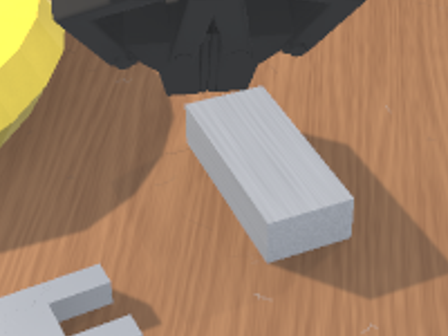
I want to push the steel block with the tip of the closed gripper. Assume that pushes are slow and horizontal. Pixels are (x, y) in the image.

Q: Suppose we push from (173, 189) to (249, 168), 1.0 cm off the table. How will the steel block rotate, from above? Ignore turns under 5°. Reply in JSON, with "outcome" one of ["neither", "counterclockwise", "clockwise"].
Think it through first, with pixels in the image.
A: In the image, it goes mostly right.
The center of mass is at (264, 168).
The push's line passes through the center of mass.
Pushing right, through the center of mass, slides it with almost no turn.
Answer: {"outcome": "neither"}
